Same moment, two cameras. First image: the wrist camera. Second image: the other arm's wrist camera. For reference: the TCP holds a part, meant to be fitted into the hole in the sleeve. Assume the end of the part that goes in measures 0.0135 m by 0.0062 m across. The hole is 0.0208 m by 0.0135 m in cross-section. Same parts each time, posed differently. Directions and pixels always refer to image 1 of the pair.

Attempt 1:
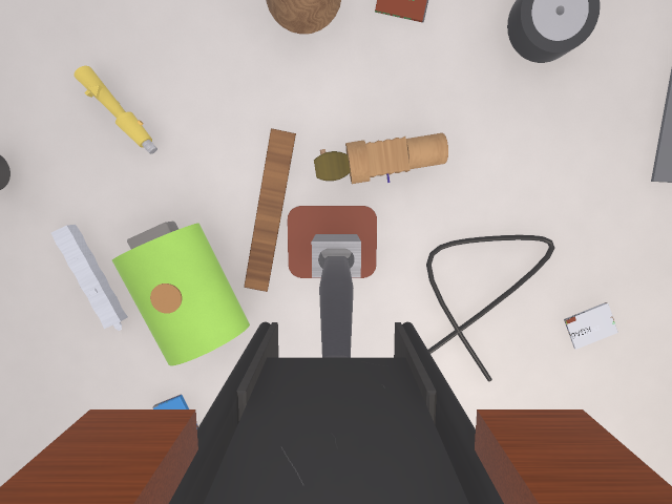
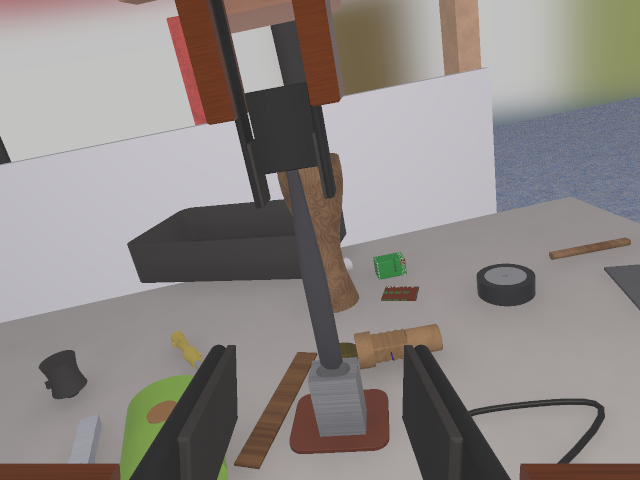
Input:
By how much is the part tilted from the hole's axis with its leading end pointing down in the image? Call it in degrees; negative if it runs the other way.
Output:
0

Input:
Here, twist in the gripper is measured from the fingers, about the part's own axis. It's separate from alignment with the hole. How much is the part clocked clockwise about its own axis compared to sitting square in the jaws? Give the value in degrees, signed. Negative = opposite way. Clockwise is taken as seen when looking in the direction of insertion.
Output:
0

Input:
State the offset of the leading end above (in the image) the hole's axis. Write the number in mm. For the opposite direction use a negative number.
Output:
0.0

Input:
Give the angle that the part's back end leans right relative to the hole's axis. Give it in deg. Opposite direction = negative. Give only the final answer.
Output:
0
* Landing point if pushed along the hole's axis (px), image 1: (336, 259)
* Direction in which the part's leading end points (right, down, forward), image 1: [0.00, -0.14, 0.99]
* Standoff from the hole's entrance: 1.7 mm

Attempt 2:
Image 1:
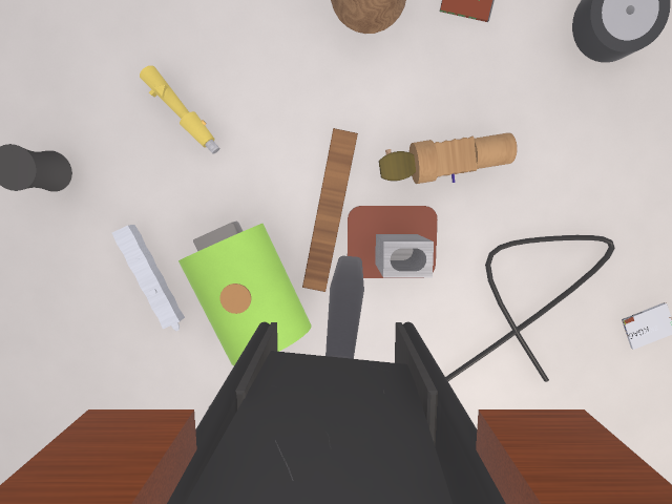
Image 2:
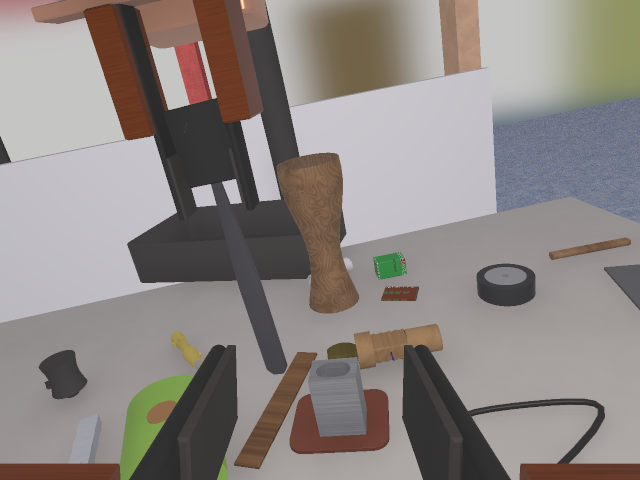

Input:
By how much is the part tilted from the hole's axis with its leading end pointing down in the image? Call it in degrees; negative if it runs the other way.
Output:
0

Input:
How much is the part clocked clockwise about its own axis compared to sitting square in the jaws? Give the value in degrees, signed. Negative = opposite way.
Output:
4

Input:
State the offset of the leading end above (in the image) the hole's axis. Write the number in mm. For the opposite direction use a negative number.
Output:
-0.1

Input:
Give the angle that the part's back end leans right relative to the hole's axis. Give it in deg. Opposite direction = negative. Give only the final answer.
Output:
-3
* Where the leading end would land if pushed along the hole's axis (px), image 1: (350, 260)
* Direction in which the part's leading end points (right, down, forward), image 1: [0.06, -0.14, 0.99]
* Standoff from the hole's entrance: 1.4 mm

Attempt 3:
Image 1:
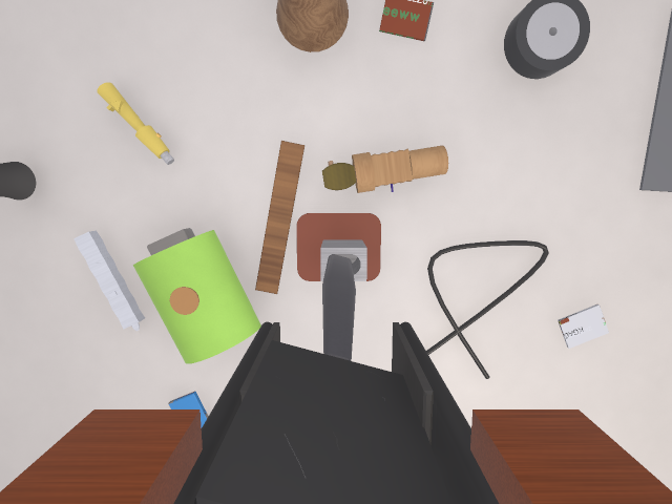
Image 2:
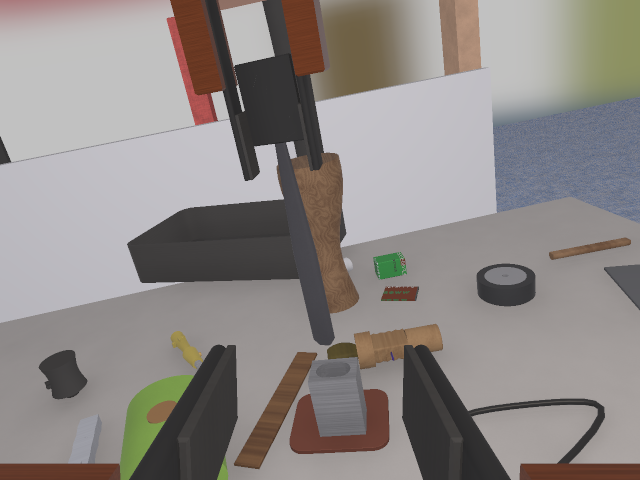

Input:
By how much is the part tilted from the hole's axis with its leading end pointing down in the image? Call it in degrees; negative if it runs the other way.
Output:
0

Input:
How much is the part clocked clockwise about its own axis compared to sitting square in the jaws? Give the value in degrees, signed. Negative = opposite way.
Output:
15

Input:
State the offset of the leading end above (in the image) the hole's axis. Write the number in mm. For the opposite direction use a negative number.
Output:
5.7

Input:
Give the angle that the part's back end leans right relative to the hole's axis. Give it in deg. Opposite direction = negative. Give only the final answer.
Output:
-1
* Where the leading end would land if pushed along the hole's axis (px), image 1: (339, 255)
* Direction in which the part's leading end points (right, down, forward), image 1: [0.01, -0.14, 0.99]
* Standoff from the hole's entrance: 15.0 mm

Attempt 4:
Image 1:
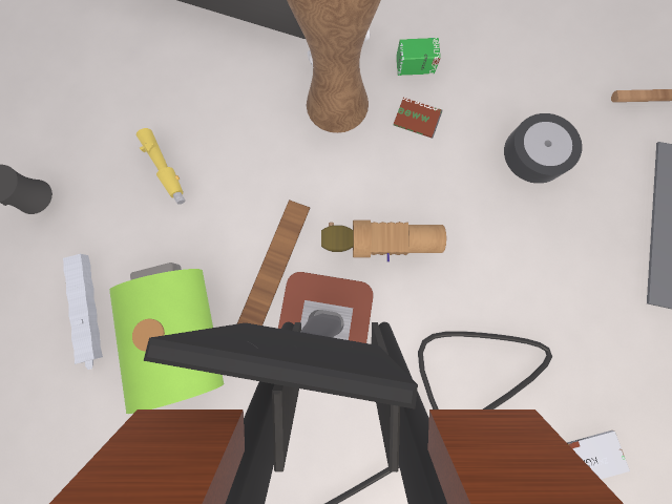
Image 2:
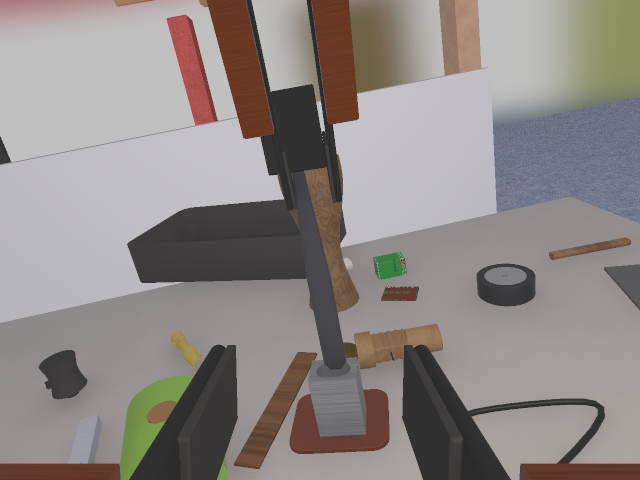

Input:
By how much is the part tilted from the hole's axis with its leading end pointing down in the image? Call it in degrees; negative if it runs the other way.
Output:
0

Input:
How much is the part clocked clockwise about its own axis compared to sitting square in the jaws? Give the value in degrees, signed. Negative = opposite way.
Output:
9

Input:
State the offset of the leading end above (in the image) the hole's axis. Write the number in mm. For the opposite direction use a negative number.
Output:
1.4

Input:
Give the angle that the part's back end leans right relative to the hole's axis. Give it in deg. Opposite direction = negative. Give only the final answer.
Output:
0
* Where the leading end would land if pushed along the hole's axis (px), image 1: (329, 320)
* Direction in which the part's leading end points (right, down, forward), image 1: [0.01, 0.18, 0.98]
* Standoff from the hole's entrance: 0.2 mm

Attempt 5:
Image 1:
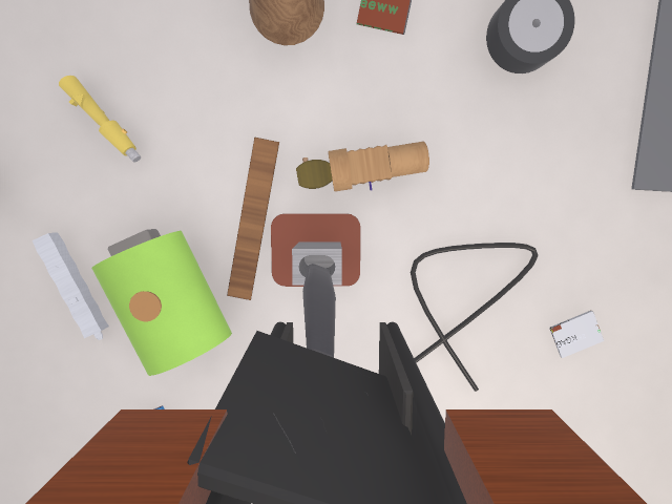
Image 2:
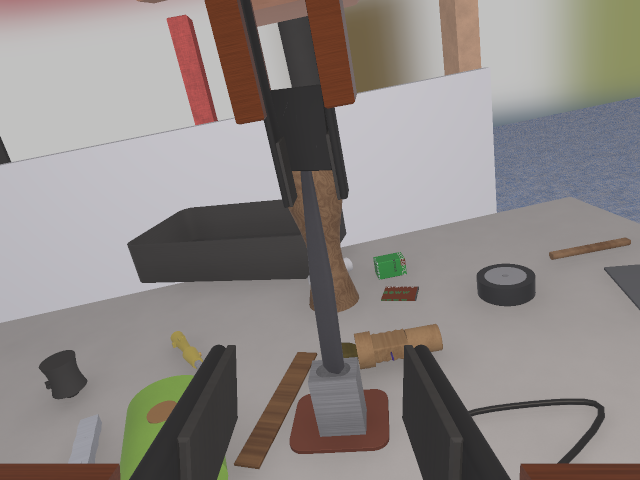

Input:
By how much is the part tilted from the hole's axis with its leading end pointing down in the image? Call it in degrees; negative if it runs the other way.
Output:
1

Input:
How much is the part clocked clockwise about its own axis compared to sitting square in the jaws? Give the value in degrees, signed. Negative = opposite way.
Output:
21

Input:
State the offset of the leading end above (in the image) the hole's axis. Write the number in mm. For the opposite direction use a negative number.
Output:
-2.0

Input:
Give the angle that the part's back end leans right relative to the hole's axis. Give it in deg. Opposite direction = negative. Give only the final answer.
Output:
3
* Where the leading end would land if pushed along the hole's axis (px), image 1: (318, 270)
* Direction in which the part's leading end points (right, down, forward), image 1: [-0.05, -0.08, 1.00]
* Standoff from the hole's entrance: 0.3 mm

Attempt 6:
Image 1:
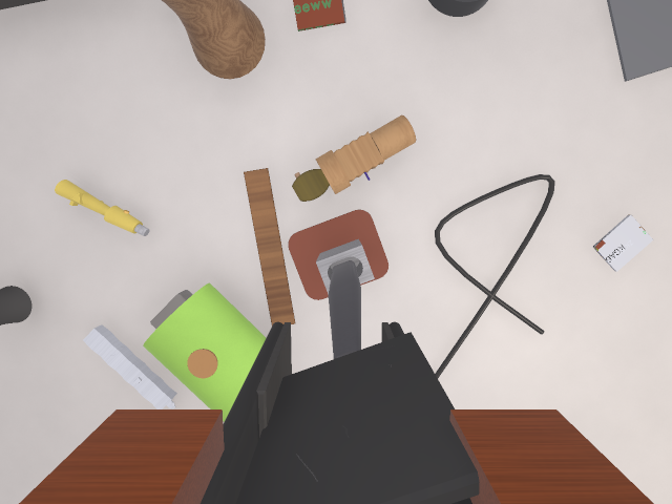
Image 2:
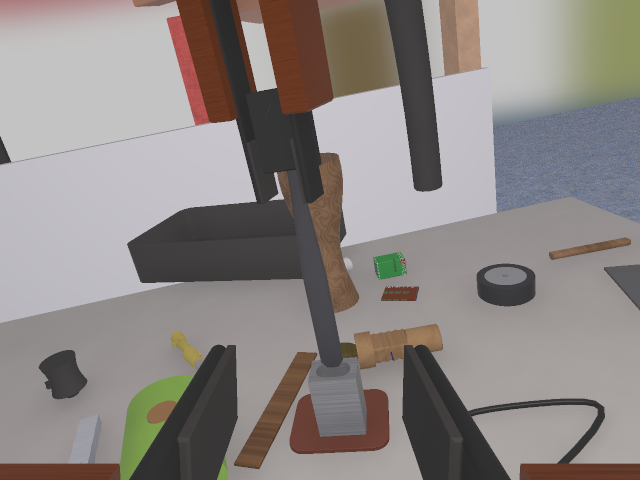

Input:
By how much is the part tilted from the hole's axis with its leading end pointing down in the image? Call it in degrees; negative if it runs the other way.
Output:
0

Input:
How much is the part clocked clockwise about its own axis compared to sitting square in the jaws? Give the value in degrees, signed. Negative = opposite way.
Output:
-21

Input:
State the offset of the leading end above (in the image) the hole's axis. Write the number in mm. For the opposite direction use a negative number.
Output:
2.3

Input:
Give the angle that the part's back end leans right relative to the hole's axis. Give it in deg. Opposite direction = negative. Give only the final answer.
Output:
0
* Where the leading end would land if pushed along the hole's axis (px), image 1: (343, 266)
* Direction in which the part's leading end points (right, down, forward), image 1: [0.02, -0.10, 0.99]
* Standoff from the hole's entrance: 1.3 mm
